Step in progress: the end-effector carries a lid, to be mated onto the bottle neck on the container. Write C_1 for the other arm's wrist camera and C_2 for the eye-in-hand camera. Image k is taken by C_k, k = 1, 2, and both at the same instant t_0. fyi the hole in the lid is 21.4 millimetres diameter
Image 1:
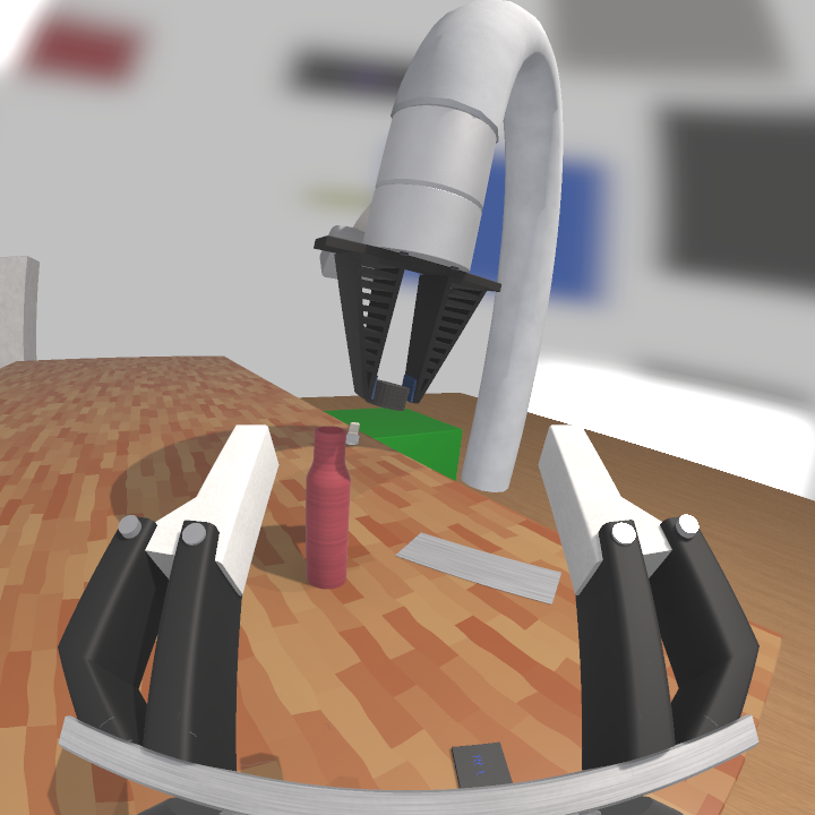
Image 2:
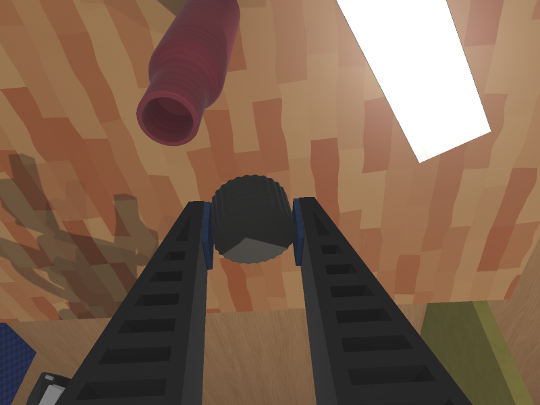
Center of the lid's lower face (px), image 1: (384, 405)
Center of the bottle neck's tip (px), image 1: (330, 430)
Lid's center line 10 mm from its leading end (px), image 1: (388, 389)
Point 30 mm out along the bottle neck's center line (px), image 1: (333, 384)
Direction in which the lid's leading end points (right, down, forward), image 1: [-0.25, 0.96, 0.11]
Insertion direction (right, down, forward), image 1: [-0.09, 0.98, 0.20]
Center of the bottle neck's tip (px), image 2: (167, 120)
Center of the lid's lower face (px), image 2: (249, 205)
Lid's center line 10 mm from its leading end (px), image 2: (253, 227)
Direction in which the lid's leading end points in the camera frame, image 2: [-0.15, -0.65, 0.74]
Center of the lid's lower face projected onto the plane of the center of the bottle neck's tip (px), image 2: (252, 167)
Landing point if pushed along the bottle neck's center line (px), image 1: (381, 436)
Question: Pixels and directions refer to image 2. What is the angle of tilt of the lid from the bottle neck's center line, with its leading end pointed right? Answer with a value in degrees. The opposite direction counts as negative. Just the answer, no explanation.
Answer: -10
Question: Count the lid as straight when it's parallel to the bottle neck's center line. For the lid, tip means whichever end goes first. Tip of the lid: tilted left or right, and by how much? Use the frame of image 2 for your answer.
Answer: Left by 10°
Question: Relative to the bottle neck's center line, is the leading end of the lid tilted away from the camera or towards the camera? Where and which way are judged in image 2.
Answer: Away
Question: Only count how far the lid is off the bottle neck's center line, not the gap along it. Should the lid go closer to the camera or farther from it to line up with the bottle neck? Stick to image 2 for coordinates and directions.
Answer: Closer
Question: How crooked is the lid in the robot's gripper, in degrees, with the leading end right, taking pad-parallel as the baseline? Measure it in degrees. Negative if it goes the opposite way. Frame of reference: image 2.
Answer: -6
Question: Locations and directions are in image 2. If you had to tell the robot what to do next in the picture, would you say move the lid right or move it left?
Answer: I'd say move it left.
